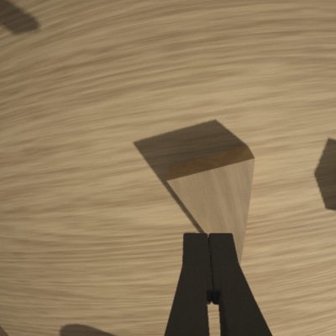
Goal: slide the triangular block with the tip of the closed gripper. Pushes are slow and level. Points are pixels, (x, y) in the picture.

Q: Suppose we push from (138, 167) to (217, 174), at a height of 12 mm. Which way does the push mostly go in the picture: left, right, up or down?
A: right

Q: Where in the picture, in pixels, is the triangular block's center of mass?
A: (220, 203)

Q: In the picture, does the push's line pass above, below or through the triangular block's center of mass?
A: Above it

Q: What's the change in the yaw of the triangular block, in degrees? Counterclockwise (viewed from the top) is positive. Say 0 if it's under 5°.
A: -35
